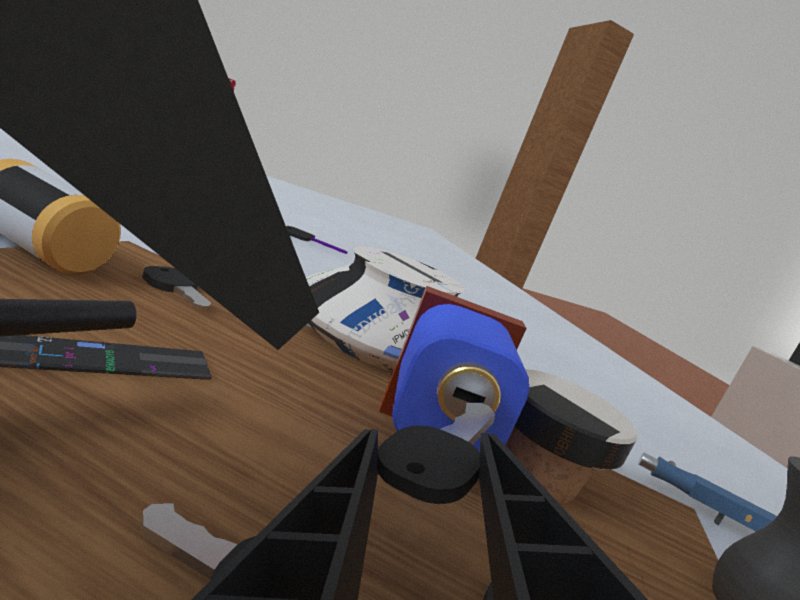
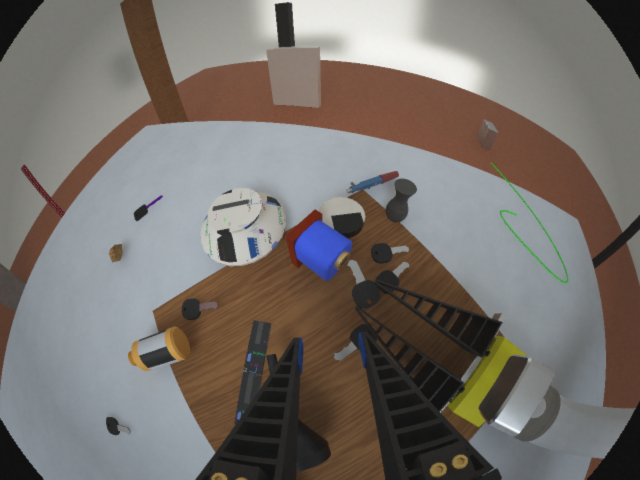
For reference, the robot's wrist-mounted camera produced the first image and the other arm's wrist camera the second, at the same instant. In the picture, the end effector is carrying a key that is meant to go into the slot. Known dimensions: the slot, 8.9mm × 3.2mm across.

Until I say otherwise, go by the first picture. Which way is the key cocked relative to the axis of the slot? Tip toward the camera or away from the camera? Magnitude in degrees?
away, 6°
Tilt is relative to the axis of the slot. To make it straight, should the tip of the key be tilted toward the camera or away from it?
The tip should be tilted 6° toward the camera.
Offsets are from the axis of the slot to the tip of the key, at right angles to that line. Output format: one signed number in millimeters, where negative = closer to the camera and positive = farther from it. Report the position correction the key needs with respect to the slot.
-3
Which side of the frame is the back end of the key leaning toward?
Left
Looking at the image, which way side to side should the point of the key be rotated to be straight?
Left
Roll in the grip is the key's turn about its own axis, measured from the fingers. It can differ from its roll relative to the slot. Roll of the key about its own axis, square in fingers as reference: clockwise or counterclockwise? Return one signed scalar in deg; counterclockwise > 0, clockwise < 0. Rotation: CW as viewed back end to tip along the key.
-7
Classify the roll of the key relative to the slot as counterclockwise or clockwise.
counterclockwise
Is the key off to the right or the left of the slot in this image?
The right
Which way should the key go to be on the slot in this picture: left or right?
left
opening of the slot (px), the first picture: (469, 396)
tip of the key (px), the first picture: (484, 408)
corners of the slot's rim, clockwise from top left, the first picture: (456, 386), (486, 397), (481, 407), (452, 396)
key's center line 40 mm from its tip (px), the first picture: (408, 481)
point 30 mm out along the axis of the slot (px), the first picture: (477, 454)
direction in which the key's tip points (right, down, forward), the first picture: [0.53, -0.21, 0.82]
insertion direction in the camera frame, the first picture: [0.06, -0.25, 0.97]
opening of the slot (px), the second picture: (343, 261)
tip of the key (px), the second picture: (350, 260)
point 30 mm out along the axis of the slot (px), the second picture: (373, 282)
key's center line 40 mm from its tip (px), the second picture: (370, 304)
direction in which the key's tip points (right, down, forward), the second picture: [-0.37, -0.85, 0.37]
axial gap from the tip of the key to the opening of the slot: 4 mm
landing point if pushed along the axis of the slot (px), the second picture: (347, 258)
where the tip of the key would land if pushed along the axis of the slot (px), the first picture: (483, 403)
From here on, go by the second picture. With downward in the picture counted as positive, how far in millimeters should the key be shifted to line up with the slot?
+4 mm
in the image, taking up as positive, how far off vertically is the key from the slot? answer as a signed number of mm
+4 mm
